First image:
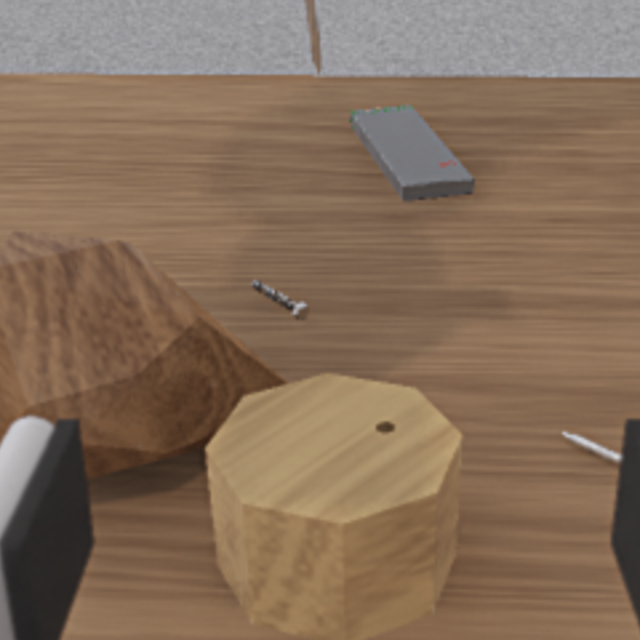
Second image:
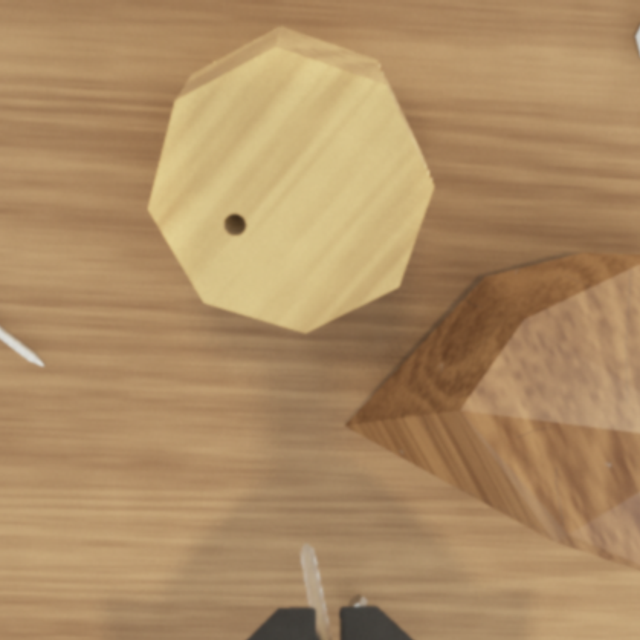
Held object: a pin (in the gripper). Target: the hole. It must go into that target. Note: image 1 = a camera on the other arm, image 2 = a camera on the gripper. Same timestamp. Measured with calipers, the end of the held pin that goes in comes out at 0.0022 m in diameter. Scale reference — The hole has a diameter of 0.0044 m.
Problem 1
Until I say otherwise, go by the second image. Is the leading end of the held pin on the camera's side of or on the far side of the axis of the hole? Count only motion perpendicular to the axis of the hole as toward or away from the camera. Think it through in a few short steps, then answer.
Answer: The second image: tip at (305, 543), hole at (235, 224)
The first image: tip at (319, 74), hole at (385, 427)
Let g be the gap along the axis, d the offset away from the second image's camera, and s the offset to the right in the second image
s ≈ 17.3 mm
In the second image it looks 44.0 mm out along the axis: 0.26 g + 0.95 d - 0.14 s = 44.0
In the first image it looks 72.7 mm out along the axis: 0.82 g + 0.57 d + 0.06 s = 72.7
Solving: g = 66.0 mm, d = 30.8 mm
Answer: Far side
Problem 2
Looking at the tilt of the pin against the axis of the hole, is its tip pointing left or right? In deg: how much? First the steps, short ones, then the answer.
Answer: Tip at (305, 543)
20 mm back along its center line: (317, 604)
If it were straight, that would be at (304, 616)
The difference has a component of 11.0 px right
At about 7.22 px/mm, that's 11.0 / 7.22 = 1.5 mm
Its rear end leans asin(1.5 / 20) = 4° that way, so its tip points left
Answer: Left, 4°
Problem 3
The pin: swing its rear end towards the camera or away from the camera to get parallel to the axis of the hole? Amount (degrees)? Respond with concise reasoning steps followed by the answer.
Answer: If it were straight, the pin would be seen about 30° from end-on
It's seen about 25° from end-on
Its rear end leans 30 - 25 = 5° towards the camera, so its tip points away from the camera
Answer: Away, 5°
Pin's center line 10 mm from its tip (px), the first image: (313, 26)
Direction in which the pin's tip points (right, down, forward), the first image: [0.10, 0.77, 0.63]
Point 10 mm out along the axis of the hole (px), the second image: (231, 239)
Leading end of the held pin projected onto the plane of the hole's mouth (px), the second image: (308, 380)
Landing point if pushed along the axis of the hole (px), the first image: (327, 350)
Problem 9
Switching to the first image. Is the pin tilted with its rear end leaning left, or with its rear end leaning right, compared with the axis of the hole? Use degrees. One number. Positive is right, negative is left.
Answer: -5
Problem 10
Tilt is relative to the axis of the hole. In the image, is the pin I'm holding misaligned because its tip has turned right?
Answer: Yes
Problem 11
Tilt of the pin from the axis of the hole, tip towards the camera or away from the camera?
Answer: Away
